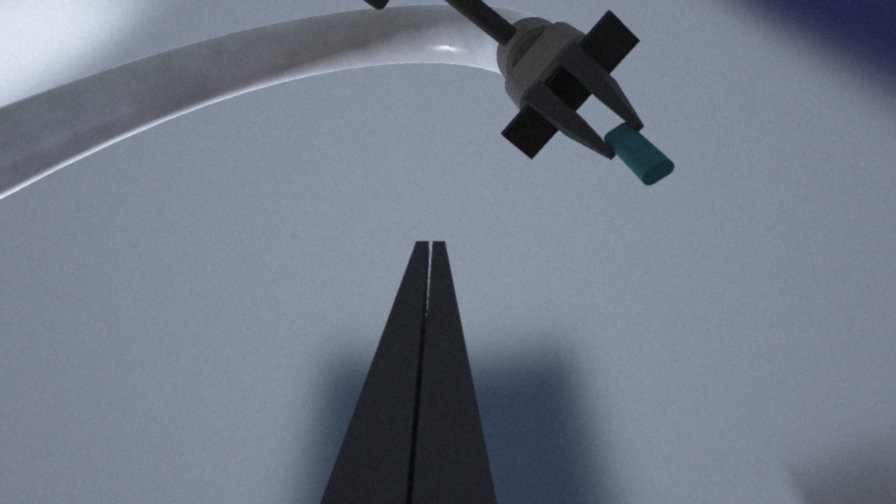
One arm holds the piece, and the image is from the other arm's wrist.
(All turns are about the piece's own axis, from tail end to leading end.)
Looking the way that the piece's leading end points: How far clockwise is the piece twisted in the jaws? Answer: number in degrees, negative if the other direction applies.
-15
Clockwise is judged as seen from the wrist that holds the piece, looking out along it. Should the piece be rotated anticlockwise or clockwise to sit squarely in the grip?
clockwise
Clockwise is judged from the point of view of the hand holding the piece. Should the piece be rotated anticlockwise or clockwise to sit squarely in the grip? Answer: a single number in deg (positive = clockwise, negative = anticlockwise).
15
